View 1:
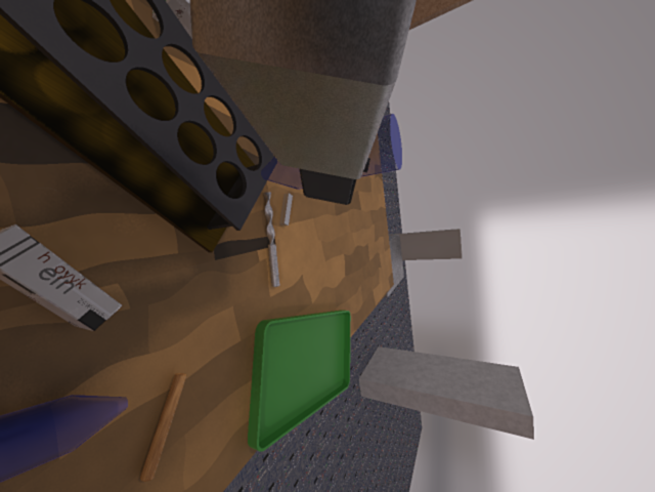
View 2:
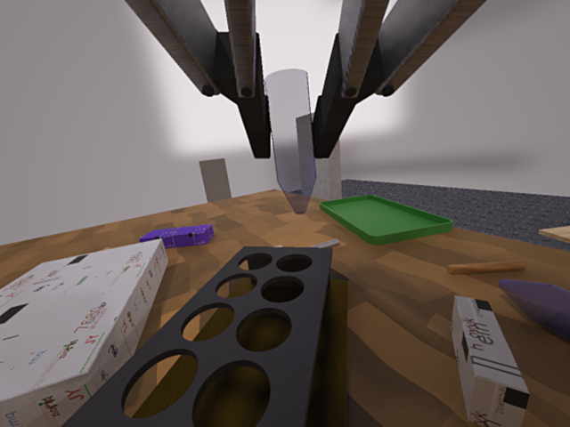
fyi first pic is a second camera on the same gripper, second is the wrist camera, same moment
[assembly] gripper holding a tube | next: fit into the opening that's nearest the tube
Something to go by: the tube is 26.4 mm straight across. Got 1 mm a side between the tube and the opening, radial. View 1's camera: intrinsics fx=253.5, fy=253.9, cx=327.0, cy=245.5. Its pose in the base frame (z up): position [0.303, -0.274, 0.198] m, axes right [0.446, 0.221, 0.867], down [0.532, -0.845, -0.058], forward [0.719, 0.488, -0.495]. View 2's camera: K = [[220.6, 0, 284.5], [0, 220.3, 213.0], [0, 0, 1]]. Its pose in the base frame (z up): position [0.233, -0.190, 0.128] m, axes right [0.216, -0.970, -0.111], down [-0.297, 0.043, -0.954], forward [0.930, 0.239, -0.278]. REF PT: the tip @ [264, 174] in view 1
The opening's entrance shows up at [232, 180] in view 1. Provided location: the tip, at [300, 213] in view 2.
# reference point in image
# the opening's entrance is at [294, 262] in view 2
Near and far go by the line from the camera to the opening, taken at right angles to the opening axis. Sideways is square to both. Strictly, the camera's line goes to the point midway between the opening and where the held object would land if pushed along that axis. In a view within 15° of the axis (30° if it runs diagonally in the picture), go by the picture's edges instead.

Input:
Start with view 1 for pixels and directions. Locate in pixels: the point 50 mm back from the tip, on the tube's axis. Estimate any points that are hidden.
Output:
[333, 157]
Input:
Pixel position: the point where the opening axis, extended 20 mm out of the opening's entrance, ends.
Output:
[251, 175]
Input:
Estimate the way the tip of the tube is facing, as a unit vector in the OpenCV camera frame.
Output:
[-0.88, 0.06, 0.46]
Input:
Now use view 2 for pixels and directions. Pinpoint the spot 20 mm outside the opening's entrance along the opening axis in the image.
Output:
[291, 238]
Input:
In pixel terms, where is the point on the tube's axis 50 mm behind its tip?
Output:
[292, 138]
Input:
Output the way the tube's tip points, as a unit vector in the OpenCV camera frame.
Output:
[0.12, 0.96, 0.24]
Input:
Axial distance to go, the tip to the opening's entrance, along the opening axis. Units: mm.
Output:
40.6 mm
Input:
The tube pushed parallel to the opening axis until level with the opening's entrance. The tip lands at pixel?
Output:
[305, 265]
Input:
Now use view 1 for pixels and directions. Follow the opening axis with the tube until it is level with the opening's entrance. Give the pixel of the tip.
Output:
[223, 185]
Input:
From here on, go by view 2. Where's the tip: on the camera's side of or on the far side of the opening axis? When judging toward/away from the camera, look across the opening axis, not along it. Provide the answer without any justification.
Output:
Camera's side
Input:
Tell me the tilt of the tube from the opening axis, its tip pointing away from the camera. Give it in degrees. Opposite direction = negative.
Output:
-2
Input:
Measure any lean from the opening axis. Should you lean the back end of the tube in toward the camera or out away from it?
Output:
toward
